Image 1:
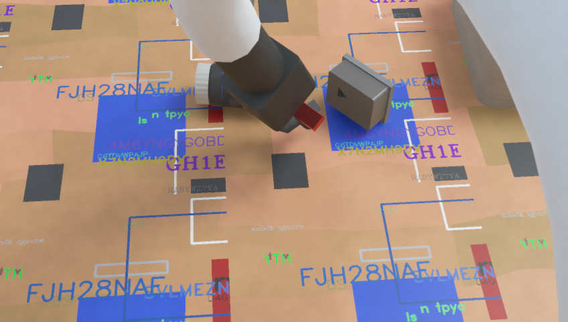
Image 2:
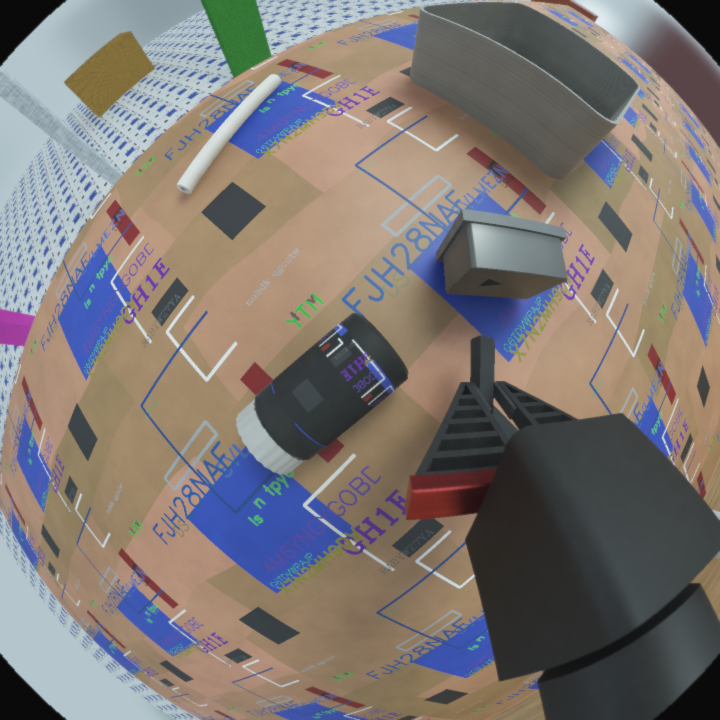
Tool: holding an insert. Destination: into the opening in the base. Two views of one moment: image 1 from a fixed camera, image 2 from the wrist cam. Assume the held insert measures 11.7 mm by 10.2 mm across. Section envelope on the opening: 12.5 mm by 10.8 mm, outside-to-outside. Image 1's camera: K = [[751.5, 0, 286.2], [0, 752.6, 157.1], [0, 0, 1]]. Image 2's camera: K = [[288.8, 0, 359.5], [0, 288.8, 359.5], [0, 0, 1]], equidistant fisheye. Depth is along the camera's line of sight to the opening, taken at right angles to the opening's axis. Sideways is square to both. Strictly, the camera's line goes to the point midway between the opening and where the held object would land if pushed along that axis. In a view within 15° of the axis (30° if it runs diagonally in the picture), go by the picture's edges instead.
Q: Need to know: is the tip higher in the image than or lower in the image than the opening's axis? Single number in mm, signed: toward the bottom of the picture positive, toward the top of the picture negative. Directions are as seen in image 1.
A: -5.7
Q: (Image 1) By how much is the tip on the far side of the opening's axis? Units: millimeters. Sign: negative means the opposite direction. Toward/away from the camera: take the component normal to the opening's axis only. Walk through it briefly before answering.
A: Image 1: tip at x=316, y=105, opening at x=340, y=93
Image 2: tip at x=481, y=336, opening at x=490, y=283
Let g be the gap along the axis, d the offset away from image 1's camera, and s the offset downward in image 1
s ≈ -5.7 mm
In image 1 it looks 23.5 mm out along the axis: 0.83 g + 0.56 d = 23.5
In image 2 it looks -5.7 mm across the axis (right is positive): -0.82 d + 0.57 s = -5.7
Solving: g = 26.3 mm, d = 3.0 mm
=> 3.0
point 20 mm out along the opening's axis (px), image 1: x=326, y=105
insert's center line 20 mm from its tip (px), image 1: x=300, y=116
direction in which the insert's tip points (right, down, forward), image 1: [0.71, -0.52, 0.47]
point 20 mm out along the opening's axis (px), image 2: x=493, y=323
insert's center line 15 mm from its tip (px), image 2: x=481, y=369
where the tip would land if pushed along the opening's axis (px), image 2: x=478, y=282
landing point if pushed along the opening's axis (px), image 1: x=335, y=90
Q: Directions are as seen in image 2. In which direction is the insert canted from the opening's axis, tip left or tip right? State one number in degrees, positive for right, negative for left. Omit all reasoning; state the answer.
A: 2
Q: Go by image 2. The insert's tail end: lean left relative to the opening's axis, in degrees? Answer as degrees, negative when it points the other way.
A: 2
